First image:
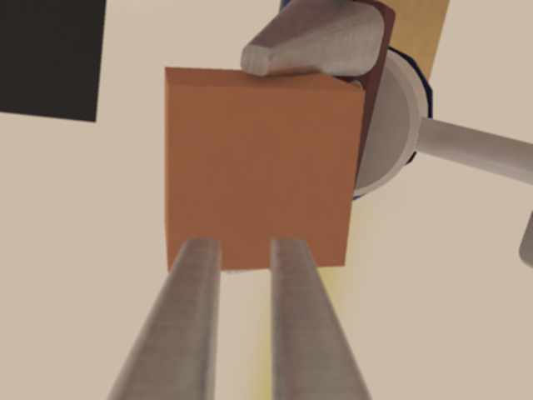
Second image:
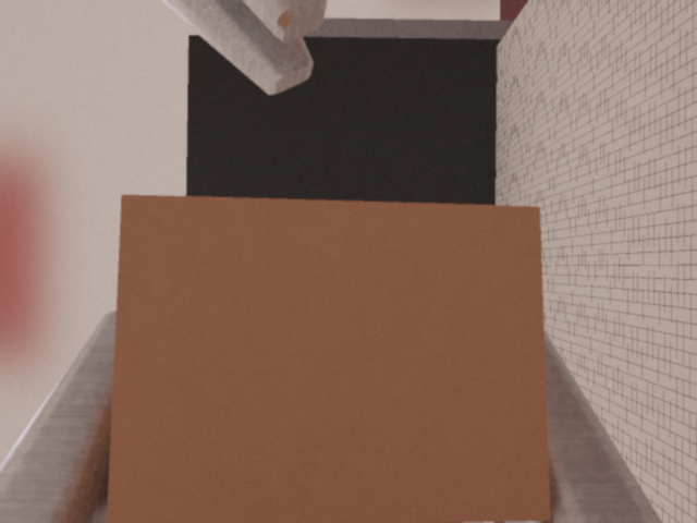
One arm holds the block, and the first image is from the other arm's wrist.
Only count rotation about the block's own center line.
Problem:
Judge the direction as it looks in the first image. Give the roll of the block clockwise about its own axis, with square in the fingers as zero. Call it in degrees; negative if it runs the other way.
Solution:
-7
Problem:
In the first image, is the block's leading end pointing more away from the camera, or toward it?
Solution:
toward
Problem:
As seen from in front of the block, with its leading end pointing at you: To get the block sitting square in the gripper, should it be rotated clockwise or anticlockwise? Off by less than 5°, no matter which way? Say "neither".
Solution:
clockwise
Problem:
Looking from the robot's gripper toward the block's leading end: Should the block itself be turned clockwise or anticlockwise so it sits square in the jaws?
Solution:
anticlockwise
